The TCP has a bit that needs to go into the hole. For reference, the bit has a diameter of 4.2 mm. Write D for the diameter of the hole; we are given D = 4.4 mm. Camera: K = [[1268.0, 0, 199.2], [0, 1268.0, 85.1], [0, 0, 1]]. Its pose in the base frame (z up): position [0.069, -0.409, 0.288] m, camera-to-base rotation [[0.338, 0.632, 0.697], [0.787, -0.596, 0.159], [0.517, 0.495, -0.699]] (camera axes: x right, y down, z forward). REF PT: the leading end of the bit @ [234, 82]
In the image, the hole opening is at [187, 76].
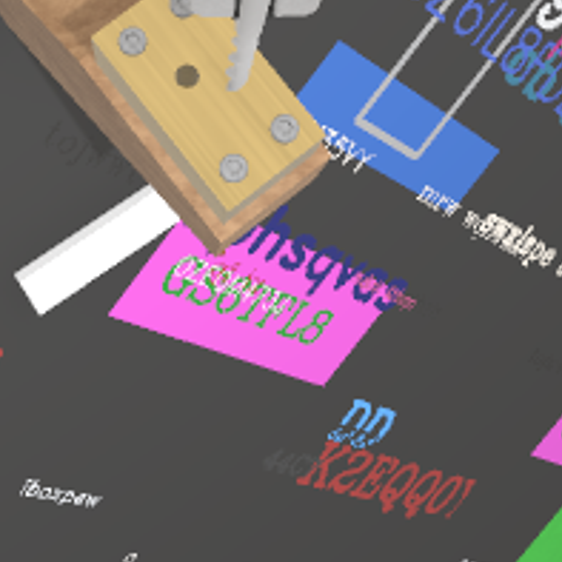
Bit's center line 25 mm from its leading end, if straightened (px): [243, 47]
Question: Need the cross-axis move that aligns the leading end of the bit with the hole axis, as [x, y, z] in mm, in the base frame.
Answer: [-3.8, -5.8, -5.3]
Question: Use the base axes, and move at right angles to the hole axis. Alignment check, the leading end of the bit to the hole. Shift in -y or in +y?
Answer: -y
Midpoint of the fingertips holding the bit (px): [252, 6]
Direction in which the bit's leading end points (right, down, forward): [-0.03, 0.22, 0.97]
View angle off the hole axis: 13.4°
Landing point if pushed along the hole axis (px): [234, 85]
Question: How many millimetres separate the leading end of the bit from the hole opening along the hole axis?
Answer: Unclear from nearly end-on: probably 0 to 16 mm. A side view would help.
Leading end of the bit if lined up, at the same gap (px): [187, 73]
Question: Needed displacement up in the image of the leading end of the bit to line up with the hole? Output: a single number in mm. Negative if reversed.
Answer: 1.6
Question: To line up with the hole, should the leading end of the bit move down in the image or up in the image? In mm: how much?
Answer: 1.6 mm up
